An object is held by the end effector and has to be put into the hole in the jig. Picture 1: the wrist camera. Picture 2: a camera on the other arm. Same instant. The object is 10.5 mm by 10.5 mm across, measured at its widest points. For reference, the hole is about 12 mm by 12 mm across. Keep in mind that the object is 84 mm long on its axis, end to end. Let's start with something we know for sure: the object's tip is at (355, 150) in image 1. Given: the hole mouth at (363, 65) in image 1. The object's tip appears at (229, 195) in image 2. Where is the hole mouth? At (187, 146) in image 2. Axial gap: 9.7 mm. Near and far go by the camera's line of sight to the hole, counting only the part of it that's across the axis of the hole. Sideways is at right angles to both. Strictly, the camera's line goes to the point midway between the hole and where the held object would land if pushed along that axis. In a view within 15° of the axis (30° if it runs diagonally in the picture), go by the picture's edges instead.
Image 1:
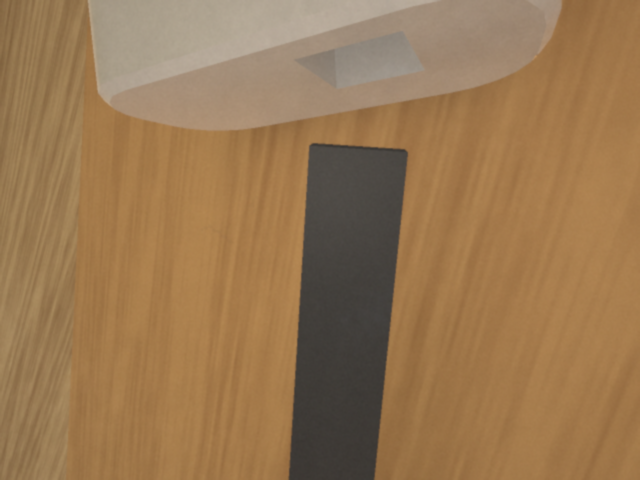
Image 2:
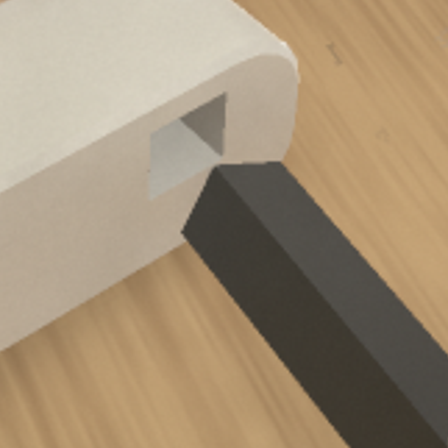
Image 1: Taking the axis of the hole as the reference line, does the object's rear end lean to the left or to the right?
left
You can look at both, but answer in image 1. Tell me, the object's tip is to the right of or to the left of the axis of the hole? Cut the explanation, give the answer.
left
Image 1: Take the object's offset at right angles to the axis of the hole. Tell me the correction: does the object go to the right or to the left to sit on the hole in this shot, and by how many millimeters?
To the right, 1.4 millimeters
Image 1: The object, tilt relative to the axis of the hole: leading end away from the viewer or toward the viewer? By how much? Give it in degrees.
toward, 3 degrees
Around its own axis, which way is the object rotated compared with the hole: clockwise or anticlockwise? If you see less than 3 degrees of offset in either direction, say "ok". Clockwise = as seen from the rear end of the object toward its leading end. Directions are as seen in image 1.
clockwise
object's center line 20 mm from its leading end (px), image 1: (342, 309)
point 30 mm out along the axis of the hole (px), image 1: (374, 315)
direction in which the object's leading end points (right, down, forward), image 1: [0.07, -0.99, -0.15]
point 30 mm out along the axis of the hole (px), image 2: (351, 295)
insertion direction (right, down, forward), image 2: [-0.63, -0.58, 0.52]
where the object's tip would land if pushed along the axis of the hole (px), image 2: (179, 149)
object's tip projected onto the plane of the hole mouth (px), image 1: (351, 66)
